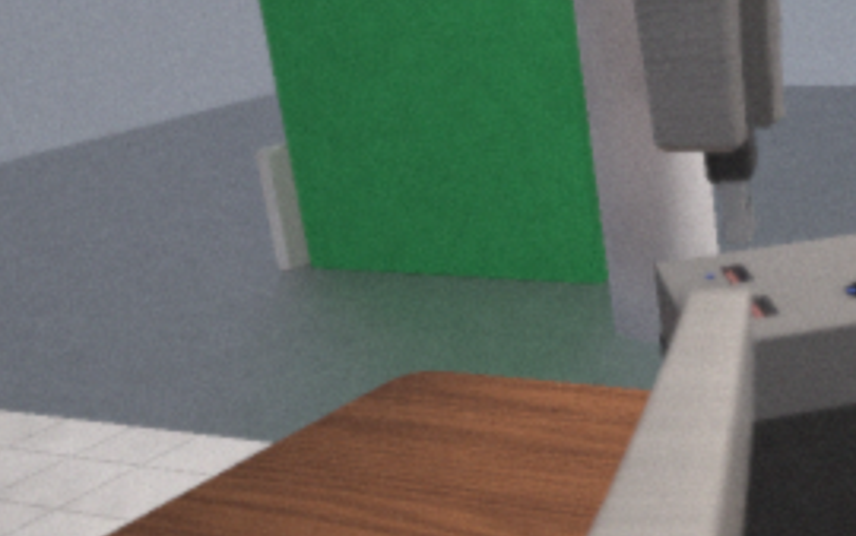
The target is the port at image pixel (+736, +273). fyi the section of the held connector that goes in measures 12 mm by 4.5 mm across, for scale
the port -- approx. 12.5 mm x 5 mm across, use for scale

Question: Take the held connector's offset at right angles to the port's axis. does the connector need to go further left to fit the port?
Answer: yes
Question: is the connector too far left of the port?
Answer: no
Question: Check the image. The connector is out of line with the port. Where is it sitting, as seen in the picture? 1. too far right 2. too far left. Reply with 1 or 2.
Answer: 1
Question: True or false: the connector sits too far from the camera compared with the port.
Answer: False
